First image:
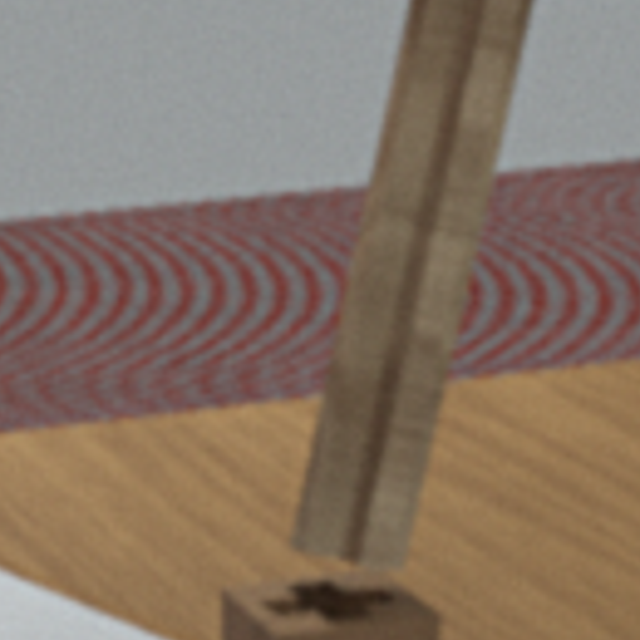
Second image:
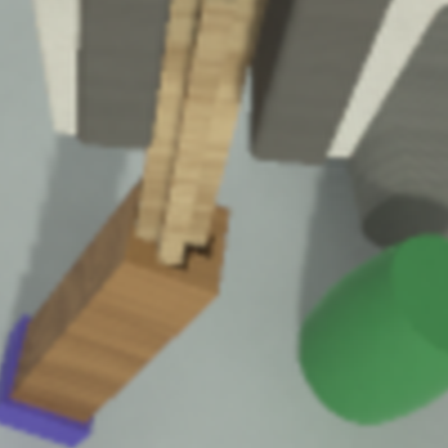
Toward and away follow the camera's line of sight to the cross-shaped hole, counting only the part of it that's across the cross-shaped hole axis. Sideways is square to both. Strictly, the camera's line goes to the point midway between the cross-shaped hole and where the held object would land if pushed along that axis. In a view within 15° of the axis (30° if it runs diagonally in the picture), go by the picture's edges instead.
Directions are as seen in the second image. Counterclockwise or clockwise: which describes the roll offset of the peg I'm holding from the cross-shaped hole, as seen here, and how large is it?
Counterclockwise, 7.5°.
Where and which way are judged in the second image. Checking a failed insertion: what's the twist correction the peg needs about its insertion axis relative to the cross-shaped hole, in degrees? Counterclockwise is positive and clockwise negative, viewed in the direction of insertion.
-7.5°
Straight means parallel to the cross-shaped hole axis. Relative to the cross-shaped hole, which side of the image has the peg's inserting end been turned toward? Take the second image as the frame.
Right
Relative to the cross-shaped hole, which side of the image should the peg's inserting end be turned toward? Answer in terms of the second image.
Left
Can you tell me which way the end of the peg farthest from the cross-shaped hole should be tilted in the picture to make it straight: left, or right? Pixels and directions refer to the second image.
Right
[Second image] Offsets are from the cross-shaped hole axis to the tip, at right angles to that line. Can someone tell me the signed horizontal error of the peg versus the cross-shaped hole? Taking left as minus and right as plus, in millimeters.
-1.3 mm
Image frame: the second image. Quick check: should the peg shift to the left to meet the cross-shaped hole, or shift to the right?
It should shift to the right.
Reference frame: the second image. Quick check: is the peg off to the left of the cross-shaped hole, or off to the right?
It's off to the left.
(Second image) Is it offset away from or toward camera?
Toward
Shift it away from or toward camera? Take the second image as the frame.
Away
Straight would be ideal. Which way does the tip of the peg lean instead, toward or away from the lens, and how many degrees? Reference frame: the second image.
Away from the lens, 15.4°
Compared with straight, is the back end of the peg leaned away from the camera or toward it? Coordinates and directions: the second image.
Toward the camera
